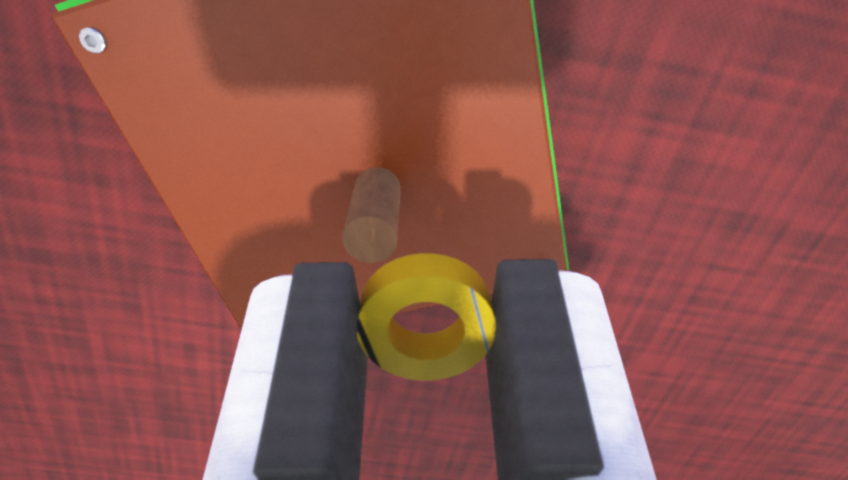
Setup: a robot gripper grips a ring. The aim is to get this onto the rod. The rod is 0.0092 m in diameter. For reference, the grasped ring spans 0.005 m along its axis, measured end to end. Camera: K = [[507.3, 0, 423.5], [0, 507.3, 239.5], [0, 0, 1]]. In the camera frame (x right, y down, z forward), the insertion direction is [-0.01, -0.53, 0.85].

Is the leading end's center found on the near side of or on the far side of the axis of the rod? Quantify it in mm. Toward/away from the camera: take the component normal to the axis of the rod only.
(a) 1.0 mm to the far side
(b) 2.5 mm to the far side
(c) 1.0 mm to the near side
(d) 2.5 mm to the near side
d
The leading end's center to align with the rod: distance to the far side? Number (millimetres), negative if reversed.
2.5
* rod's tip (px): [369, 240]
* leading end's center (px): [425, 306]
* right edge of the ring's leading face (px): [489, 310]
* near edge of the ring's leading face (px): [432, 252]
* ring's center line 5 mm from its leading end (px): [426, 331]
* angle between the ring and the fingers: 17 deg
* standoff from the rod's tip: 19.3 mm
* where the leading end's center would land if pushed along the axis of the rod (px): [424, 231]
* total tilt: 0 deg
